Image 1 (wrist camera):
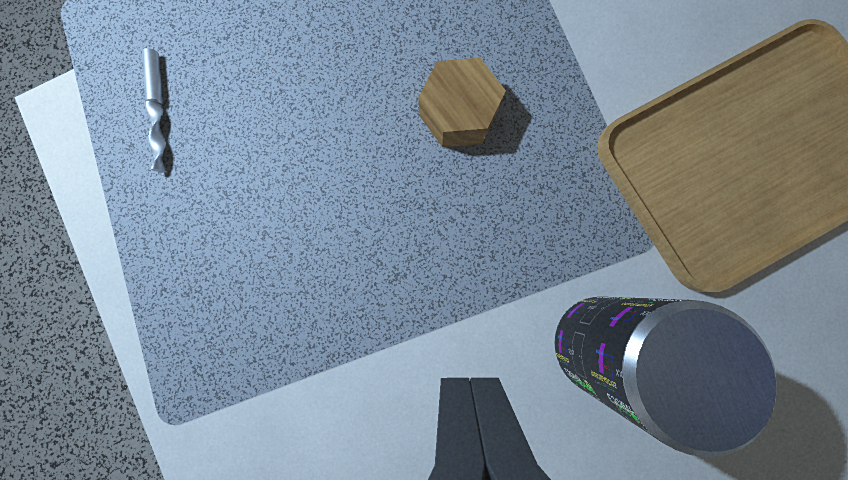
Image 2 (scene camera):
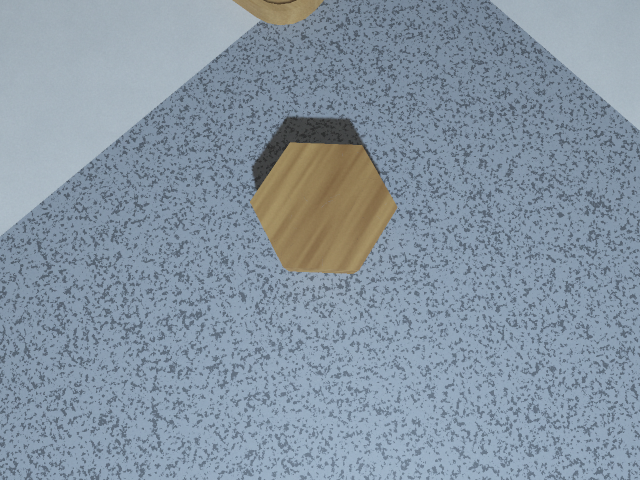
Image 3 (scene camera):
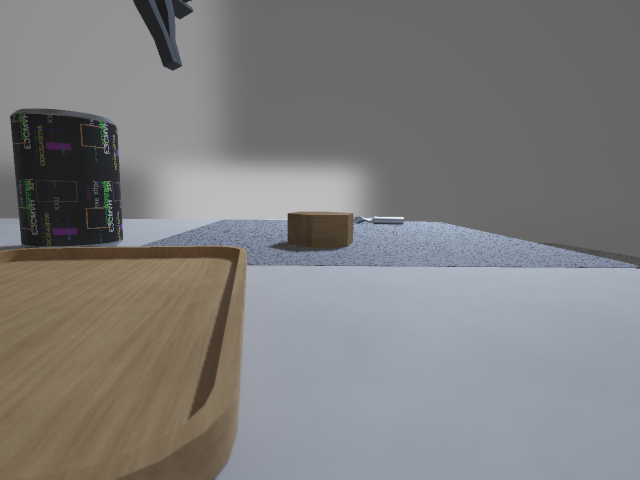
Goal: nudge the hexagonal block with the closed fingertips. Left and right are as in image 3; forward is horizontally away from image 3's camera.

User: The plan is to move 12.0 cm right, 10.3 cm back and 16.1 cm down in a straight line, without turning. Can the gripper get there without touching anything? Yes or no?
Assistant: Yes
